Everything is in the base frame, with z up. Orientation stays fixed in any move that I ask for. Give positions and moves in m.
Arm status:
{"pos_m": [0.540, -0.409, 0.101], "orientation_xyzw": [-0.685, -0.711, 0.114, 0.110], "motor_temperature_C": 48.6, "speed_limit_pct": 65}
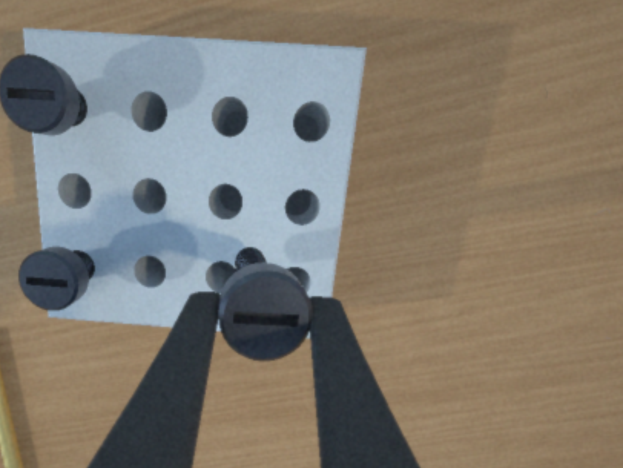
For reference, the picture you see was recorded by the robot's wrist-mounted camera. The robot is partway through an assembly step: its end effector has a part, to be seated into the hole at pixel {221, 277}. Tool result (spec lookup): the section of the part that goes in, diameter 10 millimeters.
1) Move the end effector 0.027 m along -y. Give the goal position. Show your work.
Now at [0.540, -0.409, 0.101]
Move by [0.000, -0.027, 0.000]
x: 0.540 + 0.000 = 0.540
y: -0.409 - 0.027 = -0.436
z: 0.101 + 0.000 = 0.101
=> [0.540, -0.436, 0.101]
